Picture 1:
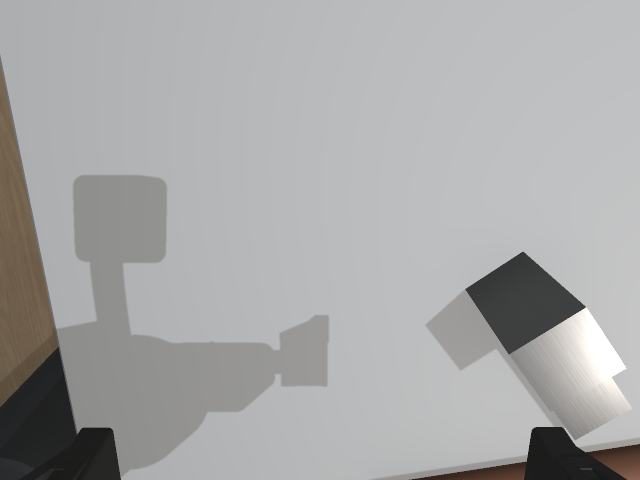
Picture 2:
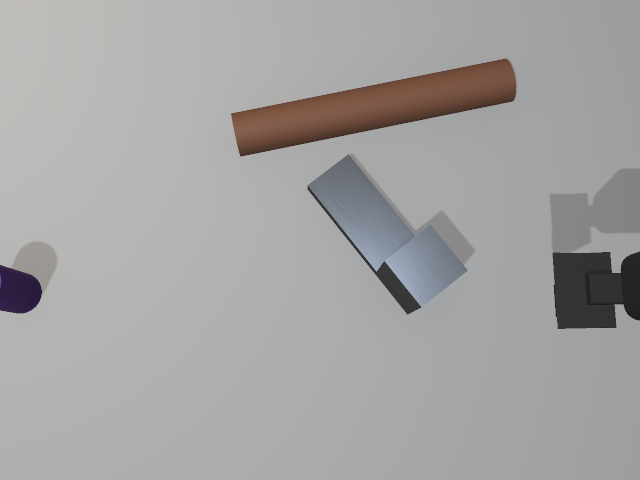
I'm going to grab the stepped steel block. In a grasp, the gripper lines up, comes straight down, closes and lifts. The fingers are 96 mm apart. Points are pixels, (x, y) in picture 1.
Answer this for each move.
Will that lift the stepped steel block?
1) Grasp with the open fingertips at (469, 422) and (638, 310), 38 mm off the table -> Yes.
